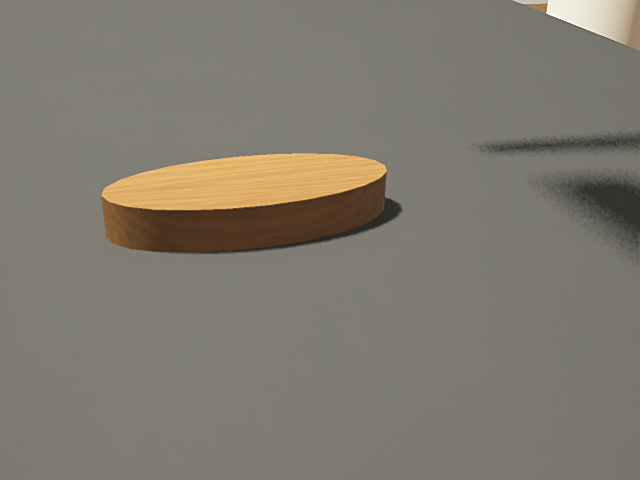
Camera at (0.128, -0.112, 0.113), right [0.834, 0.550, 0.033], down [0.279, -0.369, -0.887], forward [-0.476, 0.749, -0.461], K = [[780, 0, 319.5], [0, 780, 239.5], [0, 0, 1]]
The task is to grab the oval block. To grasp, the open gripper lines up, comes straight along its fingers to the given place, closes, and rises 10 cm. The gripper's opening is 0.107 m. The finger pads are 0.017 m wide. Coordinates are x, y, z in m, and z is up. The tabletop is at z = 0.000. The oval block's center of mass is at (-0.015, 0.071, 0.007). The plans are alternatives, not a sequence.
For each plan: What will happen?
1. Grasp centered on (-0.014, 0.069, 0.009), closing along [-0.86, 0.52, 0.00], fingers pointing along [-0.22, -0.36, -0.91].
It's held firmly, and lifts cleanly.
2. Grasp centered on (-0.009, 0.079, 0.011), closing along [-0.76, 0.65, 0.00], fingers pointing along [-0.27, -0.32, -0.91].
It's held firmly, and lifts cleanly.
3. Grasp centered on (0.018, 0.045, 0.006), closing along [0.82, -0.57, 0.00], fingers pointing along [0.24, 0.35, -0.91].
A finger hits the oval block on the way in.
